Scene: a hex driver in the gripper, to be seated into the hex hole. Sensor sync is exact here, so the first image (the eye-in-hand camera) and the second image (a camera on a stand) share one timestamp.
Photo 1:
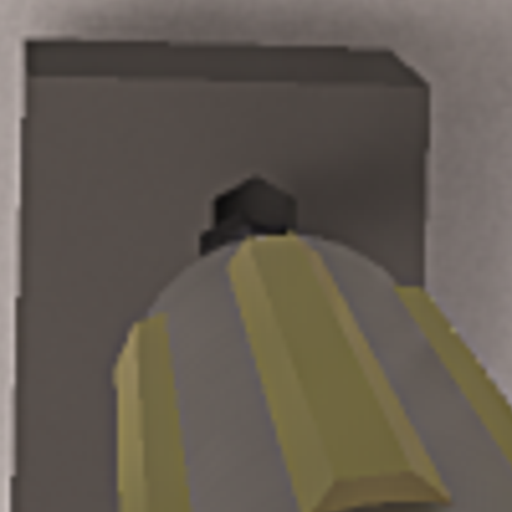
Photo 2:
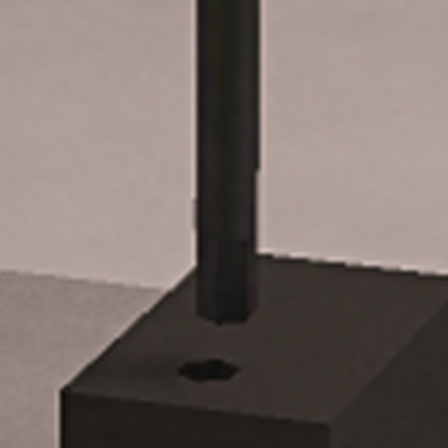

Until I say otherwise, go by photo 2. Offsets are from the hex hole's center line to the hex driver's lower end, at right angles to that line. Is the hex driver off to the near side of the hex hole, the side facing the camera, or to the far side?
far
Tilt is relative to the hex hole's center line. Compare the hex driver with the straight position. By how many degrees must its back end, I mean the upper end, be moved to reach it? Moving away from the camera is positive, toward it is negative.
+4°
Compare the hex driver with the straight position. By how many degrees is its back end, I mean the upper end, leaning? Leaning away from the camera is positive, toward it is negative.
-4°
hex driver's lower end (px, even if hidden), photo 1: (239, 257)
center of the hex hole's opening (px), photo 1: (254, 223)
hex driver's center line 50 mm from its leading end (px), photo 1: (280, 380)
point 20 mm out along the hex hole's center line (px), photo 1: (278, 276)
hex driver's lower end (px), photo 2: (226, 314)
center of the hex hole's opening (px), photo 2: (208, 370)
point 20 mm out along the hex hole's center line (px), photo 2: (207, 198)
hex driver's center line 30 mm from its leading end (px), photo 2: (227, 57)
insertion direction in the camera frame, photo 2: [-0.02, 0.95, 0.32]
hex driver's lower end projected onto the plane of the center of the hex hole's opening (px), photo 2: (226, 367)
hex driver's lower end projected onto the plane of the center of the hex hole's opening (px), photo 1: (233, 241)
